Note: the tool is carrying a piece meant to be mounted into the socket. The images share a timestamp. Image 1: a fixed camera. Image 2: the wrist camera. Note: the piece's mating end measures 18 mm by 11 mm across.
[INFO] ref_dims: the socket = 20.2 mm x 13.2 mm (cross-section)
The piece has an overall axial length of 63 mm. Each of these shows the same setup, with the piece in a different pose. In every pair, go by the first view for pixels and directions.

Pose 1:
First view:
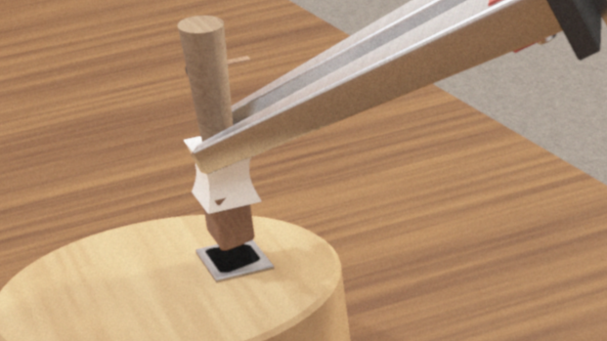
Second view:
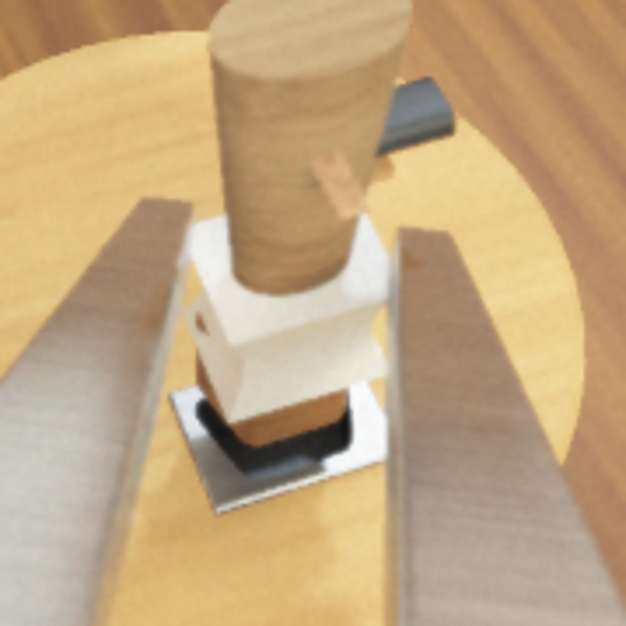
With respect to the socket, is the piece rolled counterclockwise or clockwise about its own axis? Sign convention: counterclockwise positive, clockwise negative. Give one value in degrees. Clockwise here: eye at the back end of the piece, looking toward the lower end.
0

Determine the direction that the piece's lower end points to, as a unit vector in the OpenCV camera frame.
[0.10, 0.92, 0.37]

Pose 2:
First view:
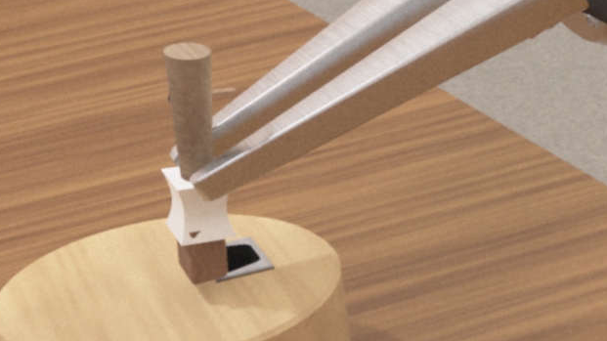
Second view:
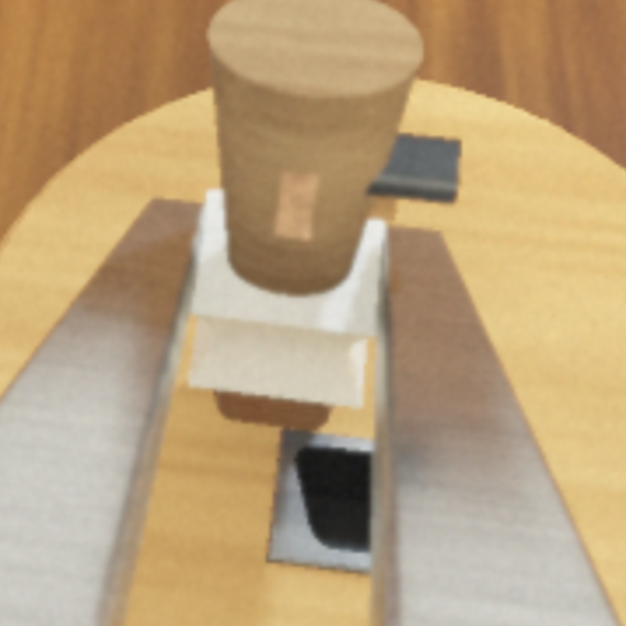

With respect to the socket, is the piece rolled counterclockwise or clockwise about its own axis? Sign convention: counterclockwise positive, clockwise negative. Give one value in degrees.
0

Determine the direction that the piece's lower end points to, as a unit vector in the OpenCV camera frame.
[0.03, 0.94, 0.34]

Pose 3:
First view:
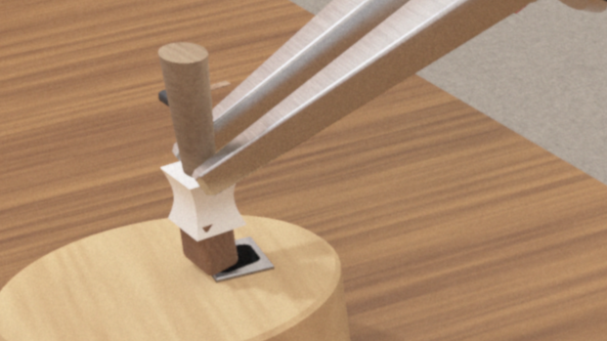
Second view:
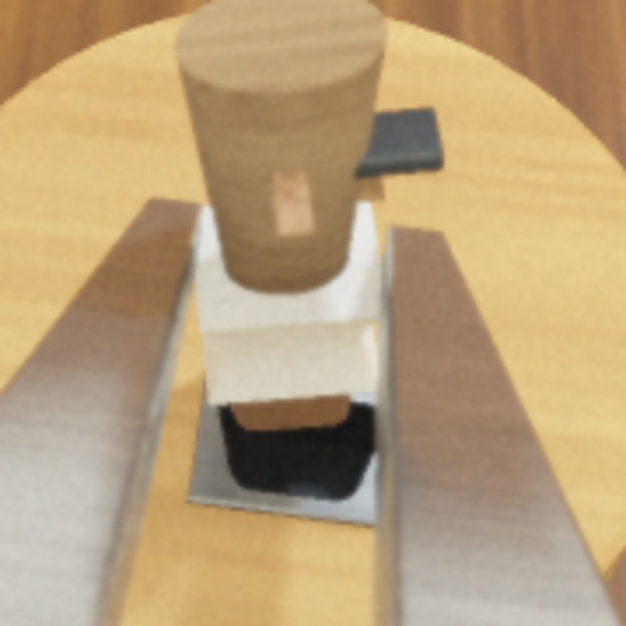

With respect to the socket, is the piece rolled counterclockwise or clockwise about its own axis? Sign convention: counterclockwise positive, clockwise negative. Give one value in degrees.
11

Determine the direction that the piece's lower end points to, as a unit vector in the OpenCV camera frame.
[0.08, 0.90, 0.42]

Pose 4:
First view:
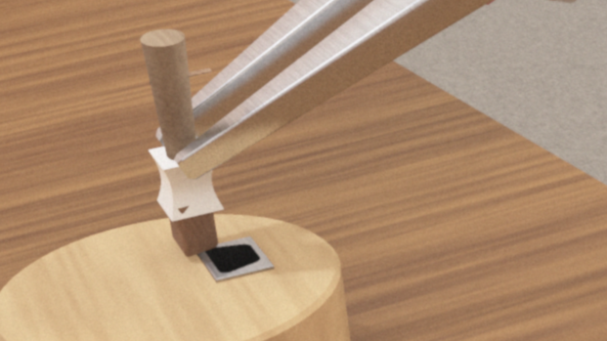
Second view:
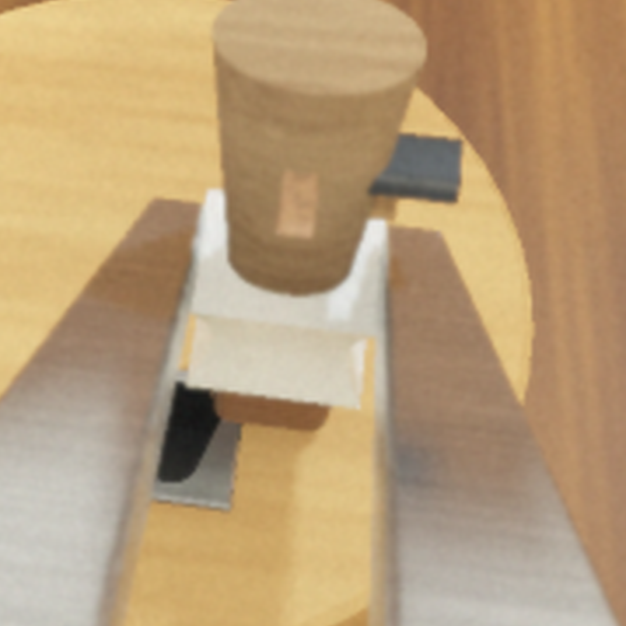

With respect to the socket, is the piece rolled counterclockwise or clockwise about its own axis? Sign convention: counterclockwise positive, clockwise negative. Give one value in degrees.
0

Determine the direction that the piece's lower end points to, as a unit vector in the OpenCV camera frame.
[0.11, 0.92, 0.37]

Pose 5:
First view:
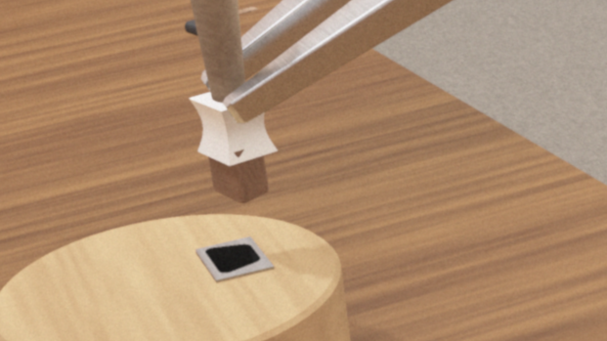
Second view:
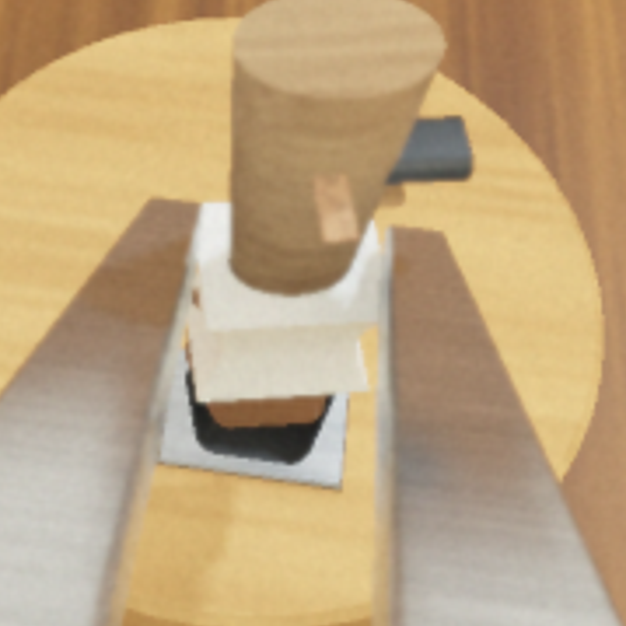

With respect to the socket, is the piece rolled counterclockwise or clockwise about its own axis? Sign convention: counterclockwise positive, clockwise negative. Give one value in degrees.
14

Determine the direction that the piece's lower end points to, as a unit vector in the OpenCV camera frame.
[0.11, 0.93, 0.34]

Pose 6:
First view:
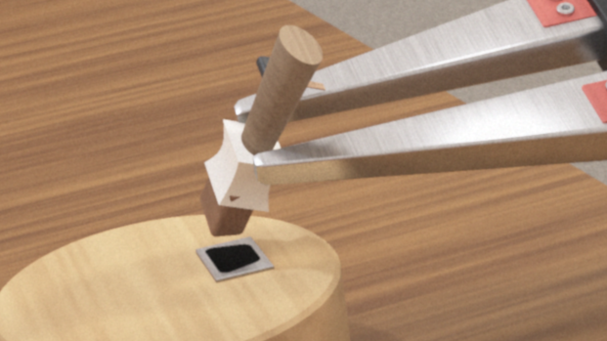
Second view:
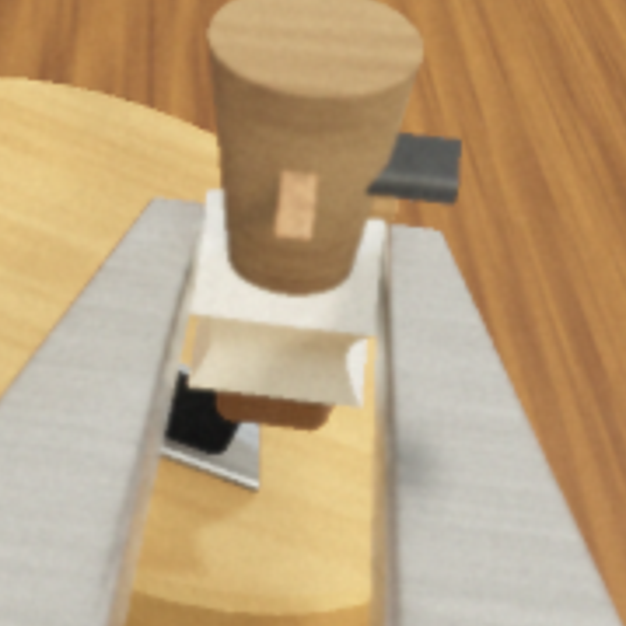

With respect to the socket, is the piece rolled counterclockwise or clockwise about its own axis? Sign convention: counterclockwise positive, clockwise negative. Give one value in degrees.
0

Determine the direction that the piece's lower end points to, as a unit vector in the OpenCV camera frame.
[-0.39, 0.76, 0.52]
